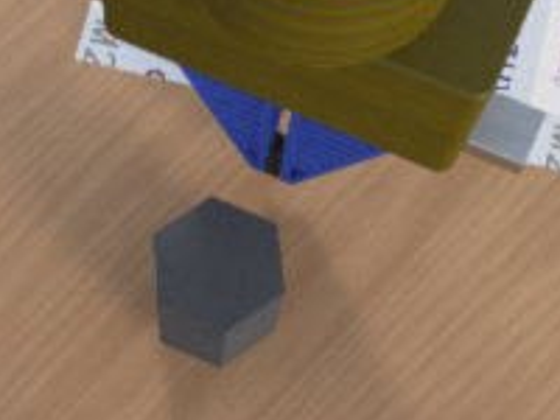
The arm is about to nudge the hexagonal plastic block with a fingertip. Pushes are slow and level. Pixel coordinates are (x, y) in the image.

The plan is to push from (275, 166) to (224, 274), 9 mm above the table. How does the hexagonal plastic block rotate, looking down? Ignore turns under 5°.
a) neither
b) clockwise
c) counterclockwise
a
